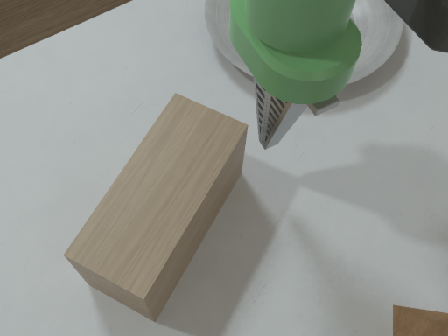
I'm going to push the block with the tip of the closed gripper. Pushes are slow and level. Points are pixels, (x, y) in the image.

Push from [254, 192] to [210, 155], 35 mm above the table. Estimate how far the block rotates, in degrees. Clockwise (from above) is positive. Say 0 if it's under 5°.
-24
